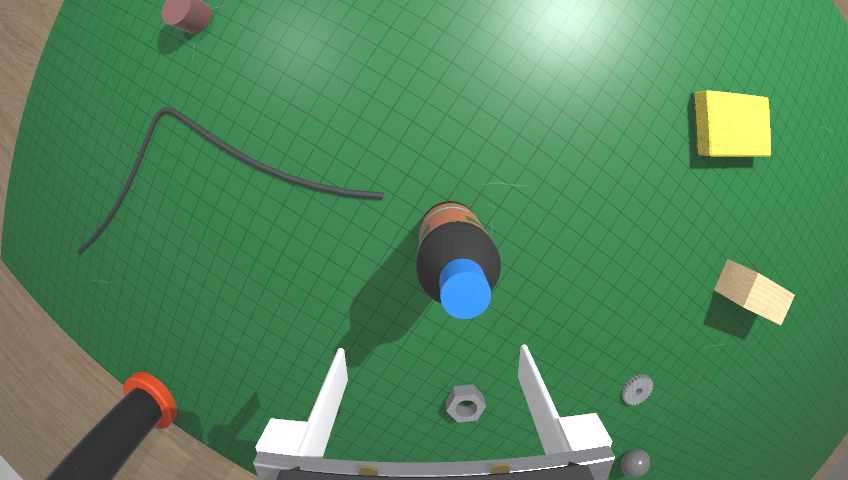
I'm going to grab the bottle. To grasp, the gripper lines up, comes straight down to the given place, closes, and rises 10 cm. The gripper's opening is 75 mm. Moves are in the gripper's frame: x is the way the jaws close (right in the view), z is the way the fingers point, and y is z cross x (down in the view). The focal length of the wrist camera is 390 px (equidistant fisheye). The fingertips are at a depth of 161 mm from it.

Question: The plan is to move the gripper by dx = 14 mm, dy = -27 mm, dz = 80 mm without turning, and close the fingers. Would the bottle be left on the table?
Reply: Yes.
